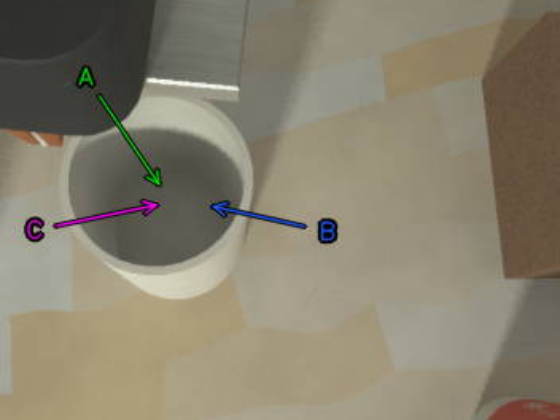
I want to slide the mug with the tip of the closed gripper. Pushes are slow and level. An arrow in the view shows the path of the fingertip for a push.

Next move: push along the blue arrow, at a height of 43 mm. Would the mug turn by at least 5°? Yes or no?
No
